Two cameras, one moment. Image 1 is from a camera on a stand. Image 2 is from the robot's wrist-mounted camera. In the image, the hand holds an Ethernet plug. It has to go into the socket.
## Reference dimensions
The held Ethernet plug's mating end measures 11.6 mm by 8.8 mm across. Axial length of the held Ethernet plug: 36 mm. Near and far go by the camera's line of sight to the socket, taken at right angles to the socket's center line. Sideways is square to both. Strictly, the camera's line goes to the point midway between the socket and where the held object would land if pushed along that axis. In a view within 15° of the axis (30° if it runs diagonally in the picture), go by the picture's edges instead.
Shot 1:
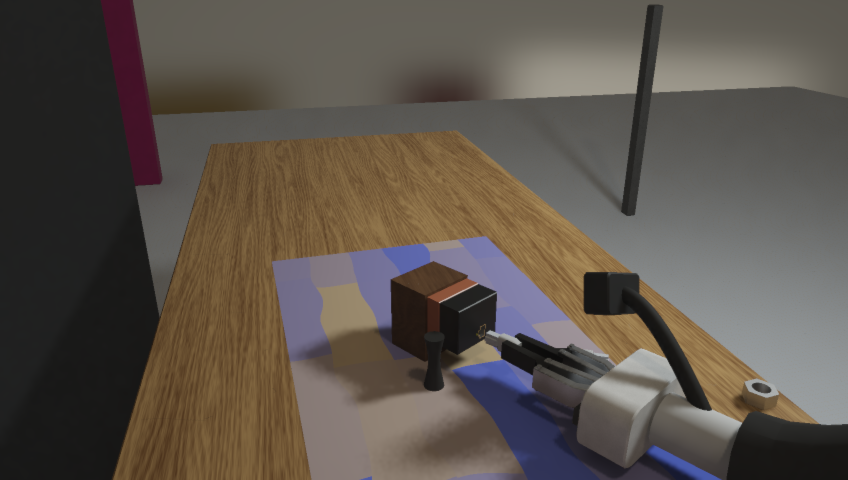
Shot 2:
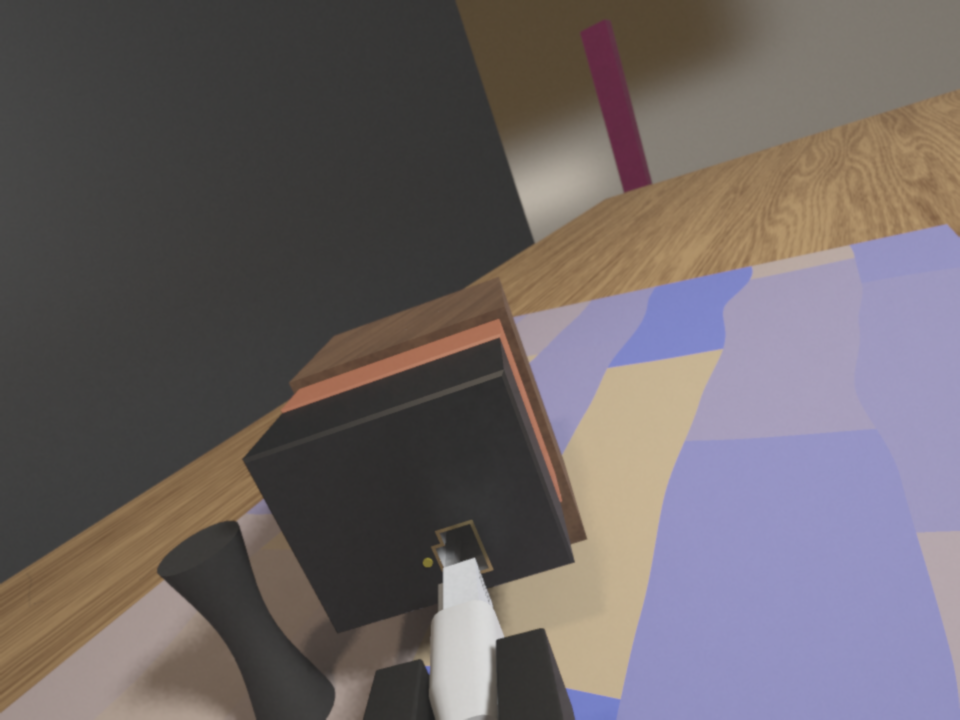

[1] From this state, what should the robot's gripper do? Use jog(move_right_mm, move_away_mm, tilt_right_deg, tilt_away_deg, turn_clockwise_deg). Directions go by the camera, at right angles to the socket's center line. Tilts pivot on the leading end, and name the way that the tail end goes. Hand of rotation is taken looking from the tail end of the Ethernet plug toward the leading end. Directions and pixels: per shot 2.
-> jog(-1.0, -3.0, -4, 2, -2)
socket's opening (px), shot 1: (482, 331)
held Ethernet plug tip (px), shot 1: (487, 336)
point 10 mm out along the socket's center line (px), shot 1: (490, 335)
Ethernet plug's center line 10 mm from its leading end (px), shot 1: (496, 340)
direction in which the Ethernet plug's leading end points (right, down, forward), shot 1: [-0.76, -0.24, 0.61]
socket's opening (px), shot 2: (464, 550)
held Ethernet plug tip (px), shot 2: (468, 585)
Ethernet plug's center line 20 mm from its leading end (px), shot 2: (473, 662)
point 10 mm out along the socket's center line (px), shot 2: (463, 582)
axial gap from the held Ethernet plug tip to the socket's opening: 7.1 mm
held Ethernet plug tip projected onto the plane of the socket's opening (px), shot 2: (468, 562)
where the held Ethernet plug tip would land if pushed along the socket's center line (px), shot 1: (482, 334)
